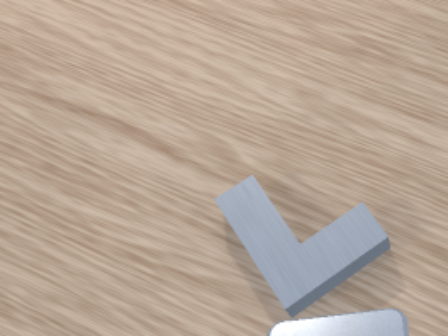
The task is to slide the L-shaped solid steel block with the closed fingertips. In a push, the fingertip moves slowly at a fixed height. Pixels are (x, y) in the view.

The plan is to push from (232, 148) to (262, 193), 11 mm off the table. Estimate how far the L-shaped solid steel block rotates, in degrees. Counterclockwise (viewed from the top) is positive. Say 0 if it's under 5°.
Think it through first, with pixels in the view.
In the view, it goes mostly down.
The center of mass is at (297, 245).
The push's line passes through the center of mass.
Pushing down, through the center of mass, slides it with almost no turn.
Answer: 0
